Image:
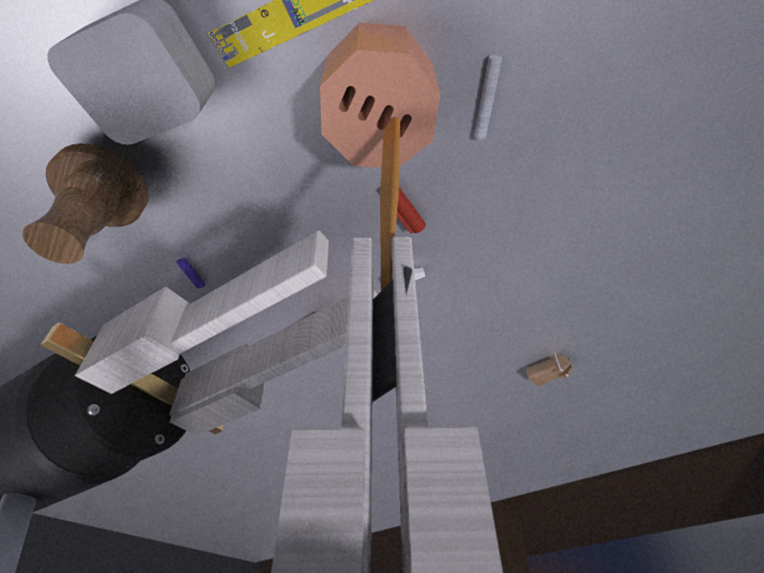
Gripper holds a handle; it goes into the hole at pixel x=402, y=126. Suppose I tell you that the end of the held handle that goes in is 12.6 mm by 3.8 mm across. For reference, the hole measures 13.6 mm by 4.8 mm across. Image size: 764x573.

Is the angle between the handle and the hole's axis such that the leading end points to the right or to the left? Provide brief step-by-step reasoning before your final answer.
Leading end at (391, 123)
50 mm back along its center line: (389, 187)
If it were straight, that would be at (394, 175)
The difference has a component of 6.2 px to the left
At about 2.32 px/mm, that's 6.2 / 2.32 = 2.7 mm
Its rear end leans asin(2.7 / 50) = 3° that way, so its leading end points to the right
Answer: right
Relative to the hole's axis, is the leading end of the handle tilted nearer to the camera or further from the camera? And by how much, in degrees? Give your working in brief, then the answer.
Leading end at (391, 123)
50 mm back along its center line: (389, 187)
If it were straight, that would be at (394, 175)
The difference has a component of 11.4 px further from the camera
At about 2.03 px/mm, that's 11.4 / 2.03 = 5.6 mm
Its rear end leans asin(5.6 / 50) = 6° that way, so its leading end points nearer to the camera
Answer: nearer, 6°
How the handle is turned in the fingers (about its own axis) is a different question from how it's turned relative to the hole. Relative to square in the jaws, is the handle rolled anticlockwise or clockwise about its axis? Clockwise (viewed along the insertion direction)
clockwise
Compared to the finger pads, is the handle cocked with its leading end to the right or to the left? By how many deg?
right, 2°
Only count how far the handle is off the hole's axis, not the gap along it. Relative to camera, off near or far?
Near
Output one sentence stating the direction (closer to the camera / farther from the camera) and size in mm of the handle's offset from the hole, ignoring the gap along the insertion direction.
The handle is 3.2 mm closer to the camera.
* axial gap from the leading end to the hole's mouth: 2.1 mm
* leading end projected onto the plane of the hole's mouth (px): (391, 121)
